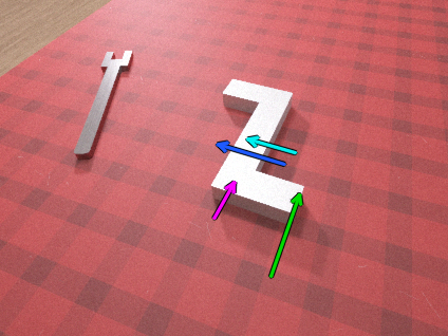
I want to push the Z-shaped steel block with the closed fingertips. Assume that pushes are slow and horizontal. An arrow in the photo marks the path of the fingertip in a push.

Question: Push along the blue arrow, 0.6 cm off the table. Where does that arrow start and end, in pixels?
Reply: From [284, 164] to [218, 144]

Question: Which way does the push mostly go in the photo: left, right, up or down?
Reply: left

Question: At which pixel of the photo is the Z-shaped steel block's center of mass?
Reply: [257, 139]

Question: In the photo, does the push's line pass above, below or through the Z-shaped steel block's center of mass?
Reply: Below it

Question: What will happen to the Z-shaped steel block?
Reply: It slides, and turns clockwise by about 35° (seen from above).
